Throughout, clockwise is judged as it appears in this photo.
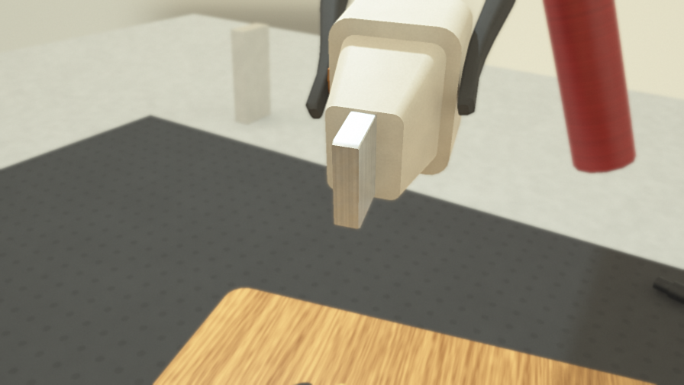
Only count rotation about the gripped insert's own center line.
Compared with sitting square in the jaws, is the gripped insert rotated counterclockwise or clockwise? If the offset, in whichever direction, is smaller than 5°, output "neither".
clockwise
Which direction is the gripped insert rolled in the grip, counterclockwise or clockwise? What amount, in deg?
clockwise, 10°
